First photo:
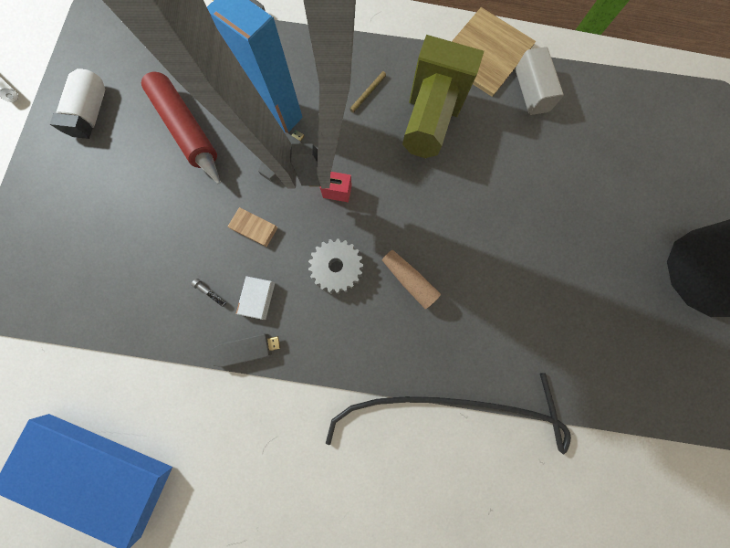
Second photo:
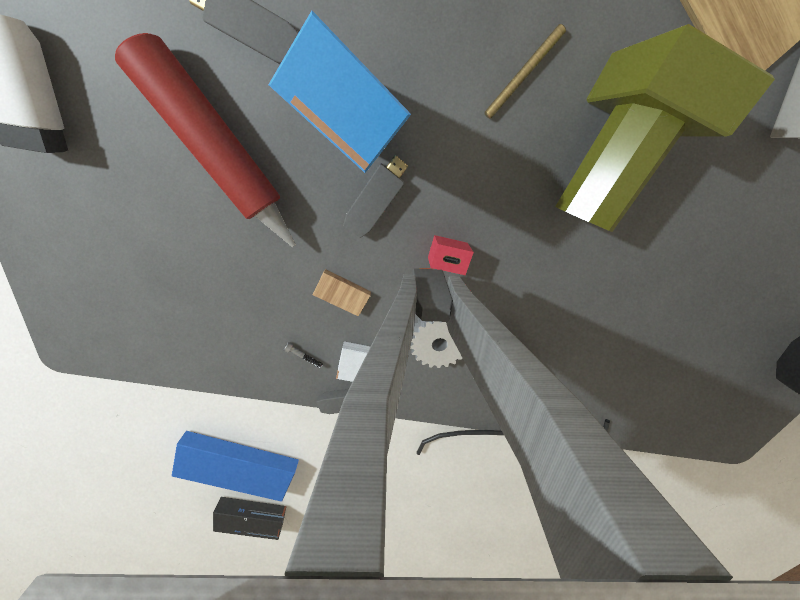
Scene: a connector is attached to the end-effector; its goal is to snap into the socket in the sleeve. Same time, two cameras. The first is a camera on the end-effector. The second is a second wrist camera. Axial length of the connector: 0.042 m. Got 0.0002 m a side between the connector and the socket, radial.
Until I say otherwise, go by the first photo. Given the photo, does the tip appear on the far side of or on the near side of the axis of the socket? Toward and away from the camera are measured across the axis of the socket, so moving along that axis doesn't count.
near side

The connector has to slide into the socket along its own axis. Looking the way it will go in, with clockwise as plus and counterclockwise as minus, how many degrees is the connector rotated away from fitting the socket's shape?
-10°

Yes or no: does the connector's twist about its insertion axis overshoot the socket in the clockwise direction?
No

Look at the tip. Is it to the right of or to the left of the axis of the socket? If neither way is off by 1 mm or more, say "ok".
left

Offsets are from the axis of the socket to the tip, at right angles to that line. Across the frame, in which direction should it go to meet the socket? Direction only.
right

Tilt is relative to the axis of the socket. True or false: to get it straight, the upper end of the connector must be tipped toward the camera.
False

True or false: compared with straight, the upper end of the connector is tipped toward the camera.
True

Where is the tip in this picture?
x=314, y=185

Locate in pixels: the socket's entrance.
x=335, y=181

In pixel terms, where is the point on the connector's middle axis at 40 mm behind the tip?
x=303, y=151

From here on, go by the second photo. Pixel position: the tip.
x=425, y=270

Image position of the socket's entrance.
x=451, y=260

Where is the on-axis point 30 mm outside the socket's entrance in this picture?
x=462, y=284

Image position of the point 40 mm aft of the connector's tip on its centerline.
x=435, y=311

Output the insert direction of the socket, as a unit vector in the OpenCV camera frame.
[-0.01, -0.47, 0.89]

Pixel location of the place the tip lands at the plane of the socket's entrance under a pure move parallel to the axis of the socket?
x=425, y=267

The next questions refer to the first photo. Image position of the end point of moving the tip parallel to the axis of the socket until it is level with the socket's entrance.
x=315, y=187
